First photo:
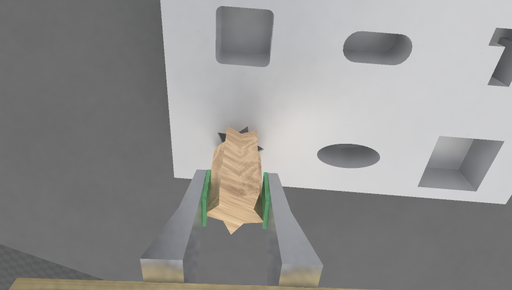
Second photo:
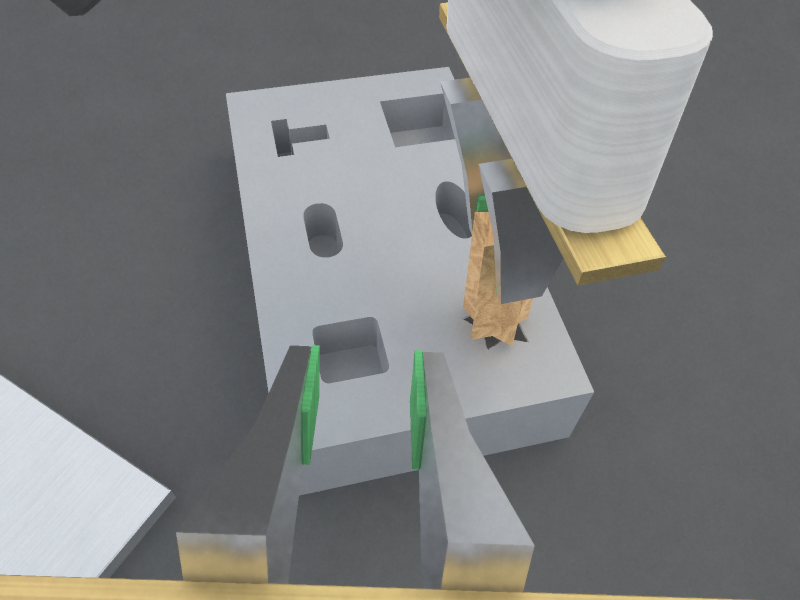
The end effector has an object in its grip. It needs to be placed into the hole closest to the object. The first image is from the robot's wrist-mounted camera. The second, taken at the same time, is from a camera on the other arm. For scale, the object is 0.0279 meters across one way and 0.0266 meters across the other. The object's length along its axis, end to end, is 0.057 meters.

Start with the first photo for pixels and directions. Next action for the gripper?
Swing the object's tail end 3.0 deg to the left, pivoting on its tip. Twist it 24.2 deg anticlockwise, as seen from its tail end. Shift the object 2.0 mm away from the viewer. Then push it straight in.
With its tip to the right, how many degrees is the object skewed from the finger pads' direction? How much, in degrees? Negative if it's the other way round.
0.0
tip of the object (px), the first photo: (238, 145)
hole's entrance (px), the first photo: (238, 147)
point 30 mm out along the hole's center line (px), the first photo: (233, 178)
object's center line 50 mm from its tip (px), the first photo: (236, 201)
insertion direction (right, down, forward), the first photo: [0.04, -0.54, 0.84]
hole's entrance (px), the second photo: (498, 321)
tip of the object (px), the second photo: (494, 320)
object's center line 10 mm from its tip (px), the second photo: (497, 306)
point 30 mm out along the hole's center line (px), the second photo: (510, 278)
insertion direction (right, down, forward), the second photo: [-0.03, 0.58, 0.81]
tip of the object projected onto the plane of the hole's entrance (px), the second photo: (494, 321)
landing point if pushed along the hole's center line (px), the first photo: (239, 144)
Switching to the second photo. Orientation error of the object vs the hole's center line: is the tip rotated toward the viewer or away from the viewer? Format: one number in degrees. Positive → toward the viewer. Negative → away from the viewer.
2.2
